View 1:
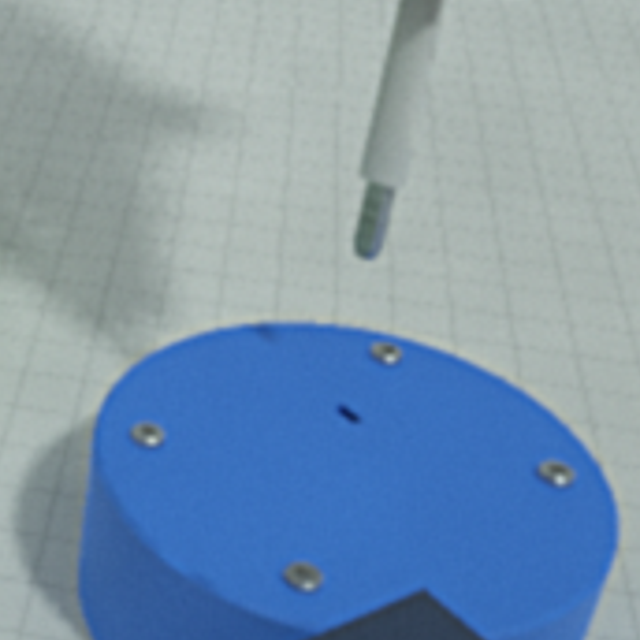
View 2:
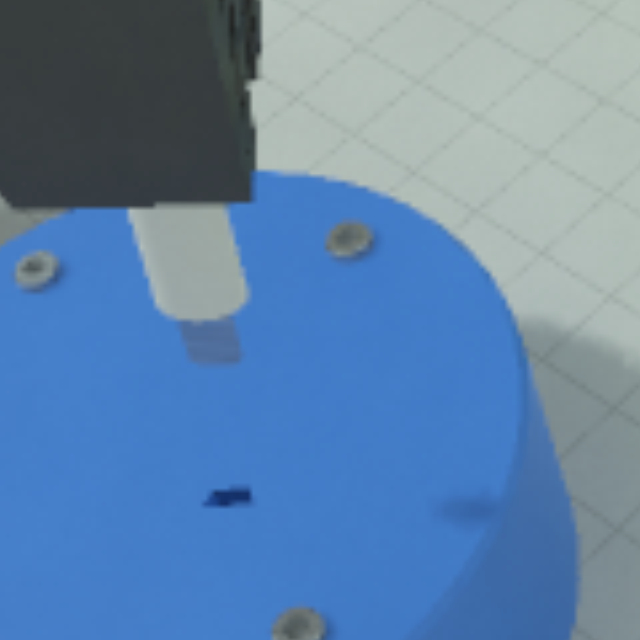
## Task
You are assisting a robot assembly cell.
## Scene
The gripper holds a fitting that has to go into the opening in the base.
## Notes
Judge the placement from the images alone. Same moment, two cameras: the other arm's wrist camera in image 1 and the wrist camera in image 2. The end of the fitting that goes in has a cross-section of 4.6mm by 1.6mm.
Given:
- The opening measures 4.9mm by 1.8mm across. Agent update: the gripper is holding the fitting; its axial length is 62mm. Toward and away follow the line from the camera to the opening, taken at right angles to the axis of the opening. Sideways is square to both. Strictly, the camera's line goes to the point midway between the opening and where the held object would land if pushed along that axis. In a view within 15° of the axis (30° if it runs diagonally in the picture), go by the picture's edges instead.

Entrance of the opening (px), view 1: (347, 414)
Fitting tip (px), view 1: (362, 258)
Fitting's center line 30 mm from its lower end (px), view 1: (412, 48)
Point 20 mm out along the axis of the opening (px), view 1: (373, 299)
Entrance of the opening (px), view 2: (229, 497)
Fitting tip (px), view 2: (220, 360)
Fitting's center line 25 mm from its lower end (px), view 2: (177, 212)
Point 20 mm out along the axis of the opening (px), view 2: (166, 360)
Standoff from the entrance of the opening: 22.7 mm
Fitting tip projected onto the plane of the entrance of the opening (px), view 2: (288, 518)
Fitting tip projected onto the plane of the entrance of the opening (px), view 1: (334, 387)

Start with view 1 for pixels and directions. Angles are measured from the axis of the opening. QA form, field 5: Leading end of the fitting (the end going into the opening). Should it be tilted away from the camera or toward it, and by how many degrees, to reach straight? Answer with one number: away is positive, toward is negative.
16°

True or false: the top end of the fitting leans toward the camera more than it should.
False

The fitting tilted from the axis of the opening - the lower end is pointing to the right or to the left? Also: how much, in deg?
Left, 1°

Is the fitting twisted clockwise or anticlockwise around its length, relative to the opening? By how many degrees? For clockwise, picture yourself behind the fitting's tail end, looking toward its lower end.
Unclear from this view: somewhere between 26° clockwise and 7° anticlockwise. A closer look or another angle would help.

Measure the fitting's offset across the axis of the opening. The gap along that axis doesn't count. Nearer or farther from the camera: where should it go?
nearer

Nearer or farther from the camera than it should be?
farther
